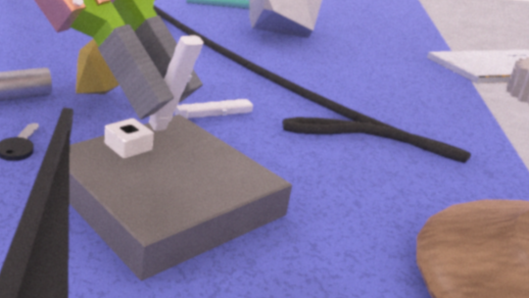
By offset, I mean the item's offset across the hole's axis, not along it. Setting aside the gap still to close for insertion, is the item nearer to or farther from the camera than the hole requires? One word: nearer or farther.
nearer
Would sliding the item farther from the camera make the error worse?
No
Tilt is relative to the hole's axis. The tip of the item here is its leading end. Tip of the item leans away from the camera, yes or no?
Yes
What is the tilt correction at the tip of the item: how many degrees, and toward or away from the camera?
14° toward the camera
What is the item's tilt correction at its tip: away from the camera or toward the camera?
The tip needs 14° toward the camera.
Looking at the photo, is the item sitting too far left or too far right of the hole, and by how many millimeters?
Too far right, 13.1 mm
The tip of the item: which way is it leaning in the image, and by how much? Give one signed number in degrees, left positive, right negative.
13°
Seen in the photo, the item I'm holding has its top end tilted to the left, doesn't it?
No
